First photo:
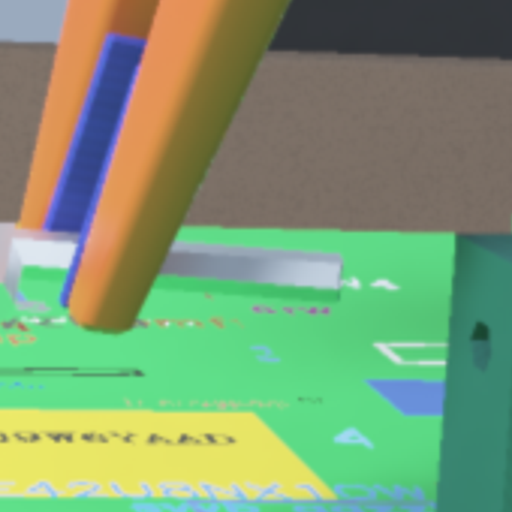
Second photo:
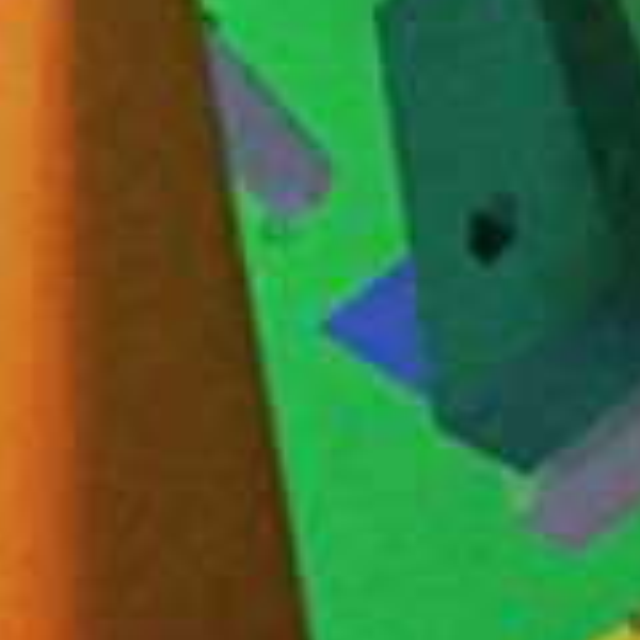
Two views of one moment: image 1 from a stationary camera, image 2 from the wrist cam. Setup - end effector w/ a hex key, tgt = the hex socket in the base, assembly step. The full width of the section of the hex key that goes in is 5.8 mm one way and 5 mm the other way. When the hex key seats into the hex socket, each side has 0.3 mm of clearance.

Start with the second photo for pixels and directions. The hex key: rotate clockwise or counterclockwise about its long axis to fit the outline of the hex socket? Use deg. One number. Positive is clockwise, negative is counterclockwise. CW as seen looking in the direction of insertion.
-13
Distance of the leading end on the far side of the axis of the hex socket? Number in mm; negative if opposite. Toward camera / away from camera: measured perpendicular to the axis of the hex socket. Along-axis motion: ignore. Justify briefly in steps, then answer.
The second photo: leading end at x=304, y=190, hex socket at x=493, y=224
The first photo: leading end at x=341, y=278, hex socket at x=481, y=346
Let g be the gap along the axis, d the offset away from the second photo's camera, and s the offset downward in the second photo
s ≈ 4.3 mm
In the second photo it looks 11.6 mm out along the axis: 0.84 g + 0.55 d - 0.01 s = 11.6
In the first photo it looks -7.9 mm across the axis (down is positive): 0.92 d - 0.38 s = -7.9
Solving: g = 18.3 mm, d = -6.8 mm
Answer: -6.8
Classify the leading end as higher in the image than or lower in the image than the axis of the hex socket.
lower
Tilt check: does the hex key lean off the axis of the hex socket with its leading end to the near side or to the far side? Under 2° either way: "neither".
far side
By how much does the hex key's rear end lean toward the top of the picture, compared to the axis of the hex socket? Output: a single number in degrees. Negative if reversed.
16
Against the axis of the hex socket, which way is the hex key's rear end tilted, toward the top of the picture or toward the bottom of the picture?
up
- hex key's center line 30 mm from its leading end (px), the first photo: x=86, y=258
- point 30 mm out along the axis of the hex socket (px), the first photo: x=243, y=346
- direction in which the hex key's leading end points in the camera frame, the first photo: [1.00, 0.07, -0.04]
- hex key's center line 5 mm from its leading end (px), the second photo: x=262, y=143
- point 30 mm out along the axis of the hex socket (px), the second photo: x=160, y=35
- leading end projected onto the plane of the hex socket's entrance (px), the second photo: x=516, y=308
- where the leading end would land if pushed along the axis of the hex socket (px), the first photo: x=484, y=279
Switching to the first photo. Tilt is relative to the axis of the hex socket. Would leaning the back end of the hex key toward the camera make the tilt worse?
No
